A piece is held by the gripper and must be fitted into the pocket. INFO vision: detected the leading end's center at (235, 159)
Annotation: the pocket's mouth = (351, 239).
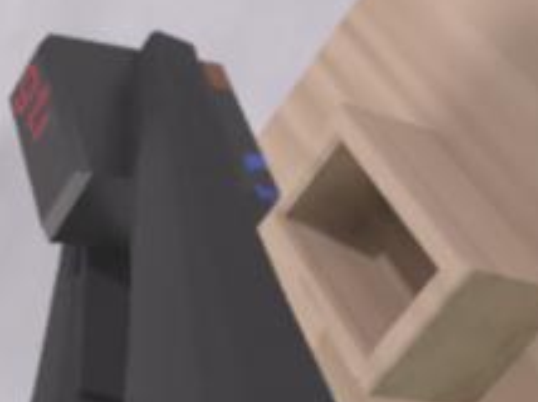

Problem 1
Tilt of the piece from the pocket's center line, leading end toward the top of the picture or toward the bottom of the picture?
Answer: up
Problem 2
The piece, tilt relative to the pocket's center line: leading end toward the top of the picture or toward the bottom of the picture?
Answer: up
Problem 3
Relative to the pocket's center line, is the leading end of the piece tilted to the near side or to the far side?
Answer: near side
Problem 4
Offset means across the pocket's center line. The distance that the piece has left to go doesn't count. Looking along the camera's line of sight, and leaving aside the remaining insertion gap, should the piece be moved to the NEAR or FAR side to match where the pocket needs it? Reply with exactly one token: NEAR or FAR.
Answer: FAR
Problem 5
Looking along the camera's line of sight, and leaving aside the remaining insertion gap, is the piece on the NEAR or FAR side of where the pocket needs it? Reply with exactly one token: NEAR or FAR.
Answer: NEAR
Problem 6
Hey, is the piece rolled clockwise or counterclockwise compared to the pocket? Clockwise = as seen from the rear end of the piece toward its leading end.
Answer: clockwise
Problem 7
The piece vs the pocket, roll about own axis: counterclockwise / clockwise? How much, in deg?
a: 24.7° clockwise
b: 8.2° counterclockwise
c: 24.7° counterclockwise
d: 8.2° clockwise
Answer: d
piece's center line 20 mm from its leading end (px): (59, 135)
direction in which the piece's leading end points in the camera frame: [0.86, 0.18, 0.47]
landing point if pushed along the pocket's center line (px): (367, 193)
